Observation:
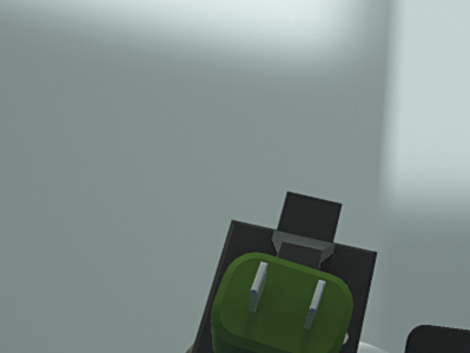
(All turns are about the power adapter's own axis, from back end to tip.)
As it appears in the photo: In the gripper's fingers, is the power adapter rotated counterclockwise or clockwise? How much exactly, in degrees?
clockwise, 5 degrees
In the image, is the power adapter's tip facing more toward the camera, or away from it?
toward
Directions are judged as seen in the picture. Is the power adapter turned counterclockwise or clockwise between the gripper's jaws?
clockwise
